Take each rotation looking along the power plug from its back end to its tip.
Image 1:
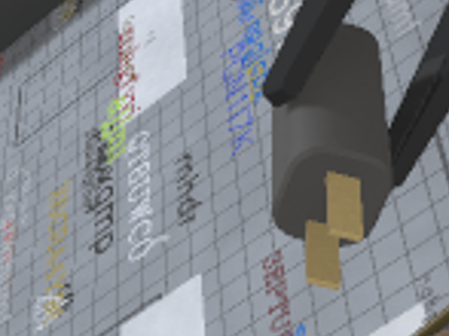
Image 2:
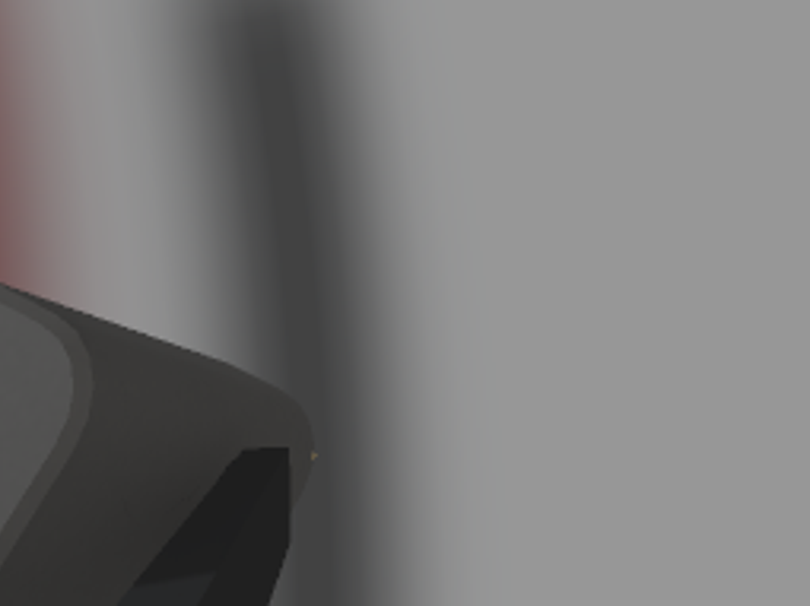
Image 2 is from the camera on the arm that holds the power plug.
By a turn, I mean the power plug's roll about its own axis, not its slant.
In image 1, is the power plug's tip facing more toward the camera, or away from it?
toward
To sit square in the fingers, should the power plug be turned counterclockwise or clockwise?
counterclockwise
